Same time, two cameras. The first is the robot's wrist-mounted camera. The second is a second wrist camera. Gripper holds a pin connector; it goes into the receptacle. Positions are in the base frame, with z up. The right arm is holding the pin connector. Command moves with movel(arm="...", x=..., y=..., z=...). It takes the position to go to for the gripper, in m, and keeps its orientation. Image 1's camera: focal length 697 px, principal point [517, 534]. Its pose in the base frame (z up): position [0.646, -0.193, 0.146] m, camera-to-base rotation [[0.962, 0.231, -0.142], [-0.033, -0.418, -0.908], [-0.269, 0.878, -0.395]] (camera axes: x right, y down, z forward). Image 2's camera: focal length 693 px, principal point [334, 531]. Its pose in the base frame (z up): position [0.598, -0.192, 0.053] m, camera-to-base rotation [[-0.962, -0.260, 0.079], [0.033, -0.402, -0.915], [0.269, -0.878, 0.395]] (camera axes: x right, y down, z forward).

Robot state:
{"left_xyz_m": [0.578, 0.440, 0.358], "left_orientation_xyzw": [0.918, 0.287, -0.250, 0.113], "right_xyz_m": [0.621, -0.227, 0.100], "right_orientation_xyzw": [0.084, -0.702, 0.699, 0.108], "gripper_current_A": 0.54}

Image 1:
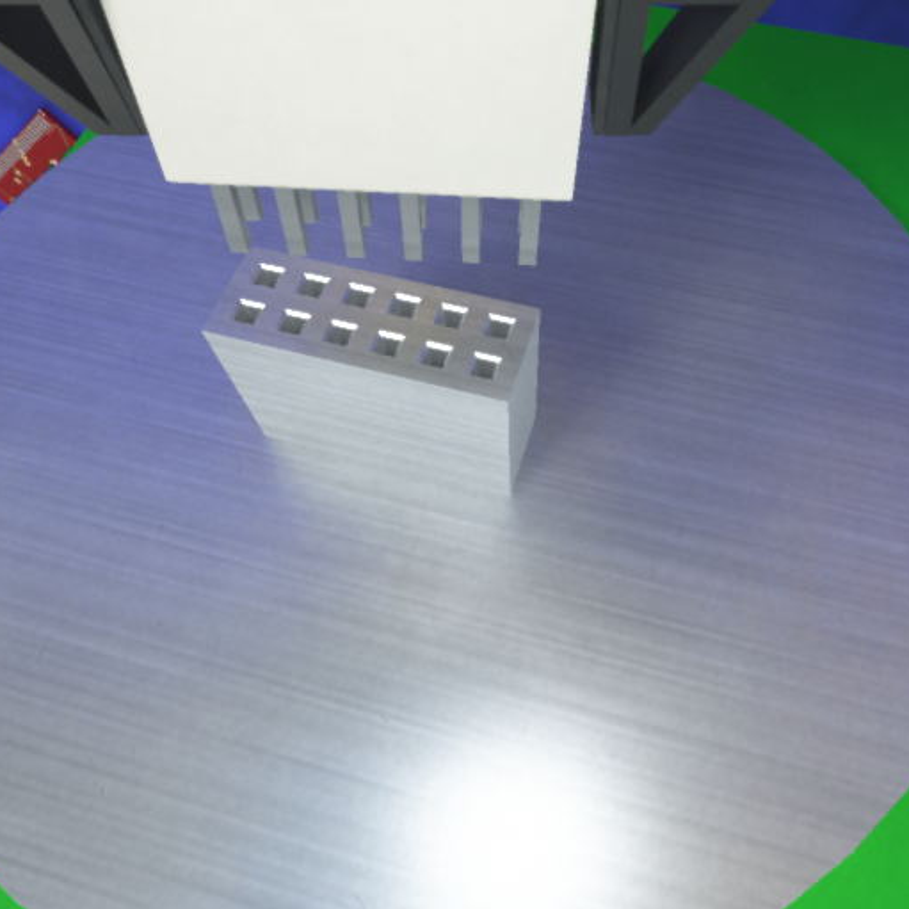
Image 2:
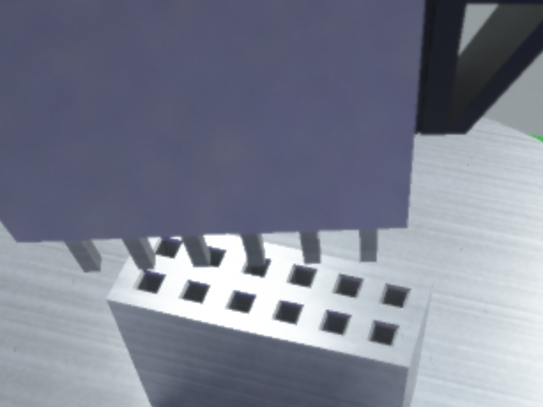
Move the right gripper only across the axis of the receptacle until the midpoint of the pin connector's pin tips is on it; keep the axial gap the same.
movel(arm="right", x=0.619, y=-0.227, z=0.103)
